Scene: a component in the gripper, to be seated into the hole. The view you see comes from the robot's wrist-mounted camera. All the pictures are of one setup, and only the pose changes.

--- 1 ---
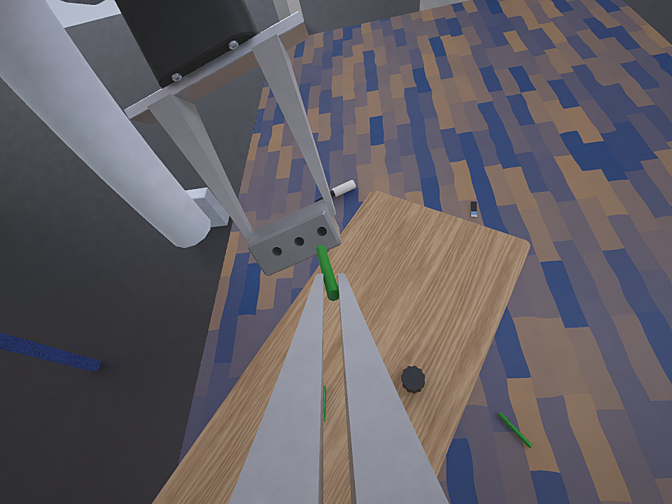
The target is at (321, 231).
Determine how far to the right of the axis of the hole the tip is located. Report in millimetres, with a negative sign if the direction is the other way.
0

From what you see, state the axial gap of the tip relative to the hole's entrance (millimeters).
30 mm

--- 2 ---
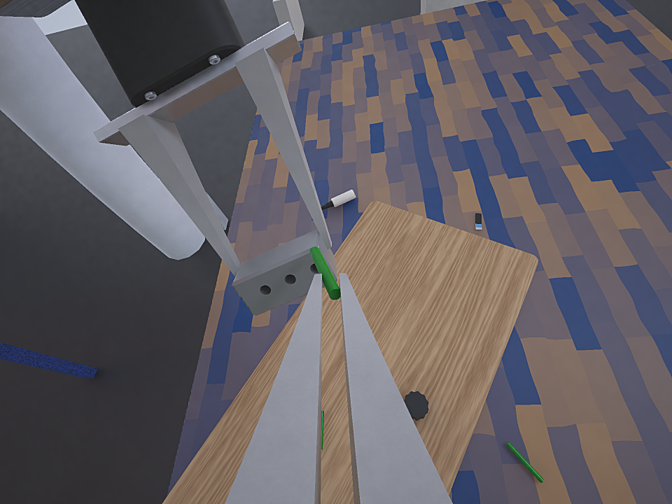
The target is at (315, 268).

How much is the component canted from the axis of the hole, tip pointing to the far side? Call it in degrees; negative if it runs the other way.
1.9

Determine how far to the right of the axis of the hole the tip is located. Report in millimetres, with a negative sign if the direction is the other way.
-1

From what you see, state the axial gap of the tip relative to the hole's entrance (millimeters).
5 mm

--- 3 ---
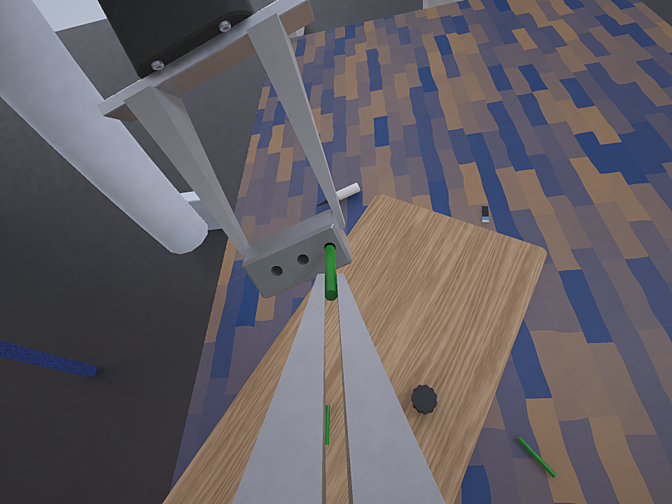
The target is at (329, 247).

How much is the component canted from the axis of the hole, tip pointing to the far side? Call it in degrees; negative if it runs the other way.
0.0

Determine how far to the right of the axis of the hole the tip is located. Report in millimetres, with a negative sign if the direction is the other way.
0

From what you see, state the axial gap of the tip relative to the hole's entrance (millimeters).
2 mm

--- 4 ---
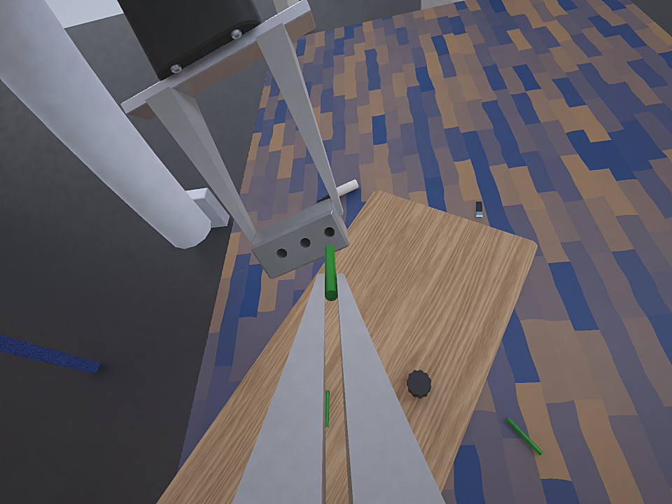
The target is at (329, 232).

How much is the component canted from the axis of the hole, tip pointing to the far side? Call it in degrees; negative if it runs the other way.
-0.3

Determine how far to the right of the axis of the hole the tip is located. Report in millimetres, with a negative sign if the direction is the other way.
0

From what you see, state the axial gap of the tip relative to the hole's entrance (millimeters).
21 mm

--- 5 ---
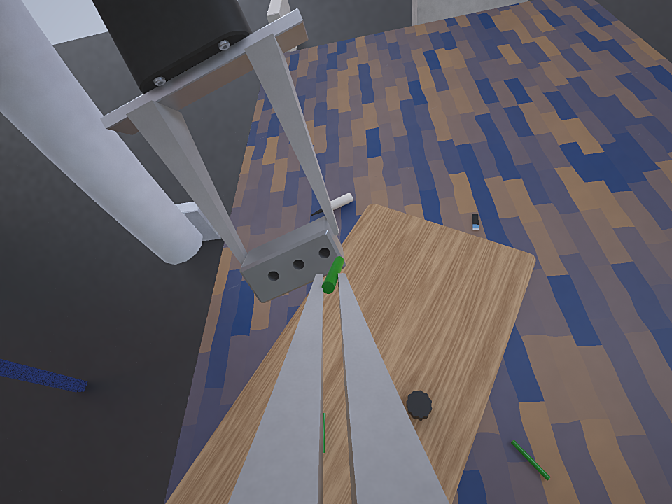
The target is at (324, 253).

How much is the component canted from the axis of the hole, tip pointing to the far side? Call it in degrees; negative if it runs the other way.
11.9

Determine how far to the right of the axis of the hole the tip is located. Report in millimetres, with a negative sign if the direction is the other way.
7

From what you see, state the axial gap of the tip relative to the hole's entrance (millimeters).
7 mm

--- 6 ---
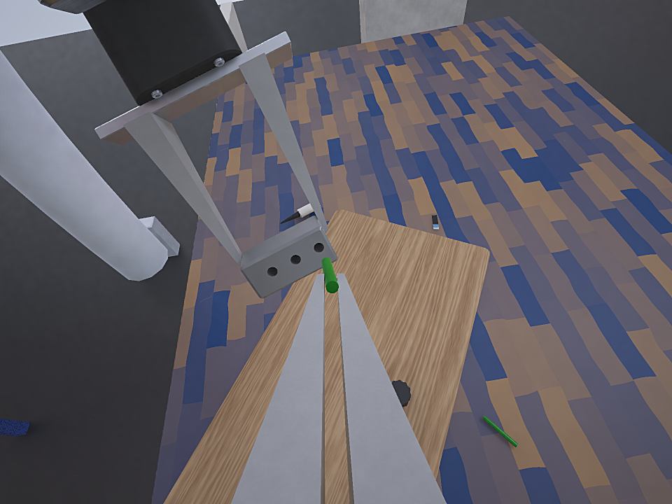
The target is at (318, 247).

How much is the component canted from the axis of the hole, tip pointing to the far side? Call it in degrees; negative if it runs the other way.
11.7

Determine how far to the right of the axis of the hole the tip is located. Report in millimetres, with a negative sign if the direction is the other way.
1

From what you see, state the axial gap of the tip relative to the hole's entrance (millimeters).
24 mm

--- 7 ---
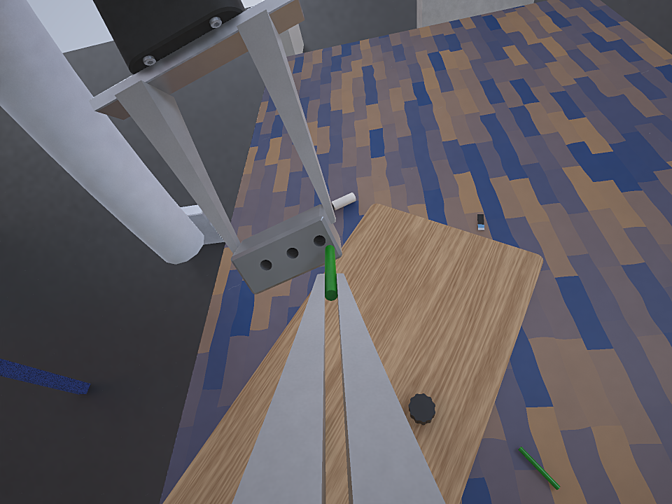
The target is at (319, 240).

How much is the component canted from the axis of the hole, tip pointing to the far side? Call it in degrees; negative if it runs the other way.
-2.8

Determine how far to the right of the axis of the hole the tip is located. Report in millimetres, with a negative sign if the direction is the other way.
5

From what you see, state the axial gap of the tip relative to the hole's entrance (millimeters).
2 mm

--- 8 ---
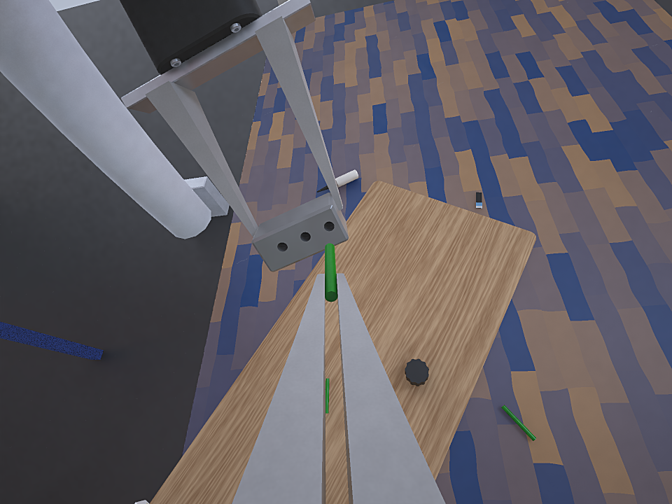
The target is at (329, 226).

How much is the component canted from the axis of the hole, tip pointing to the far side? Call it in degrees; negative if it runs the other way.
0.0

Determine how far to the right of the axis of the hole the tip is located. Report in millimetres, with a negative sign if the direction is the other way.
0

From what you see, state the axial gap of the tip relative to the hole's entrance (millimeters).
25 mm
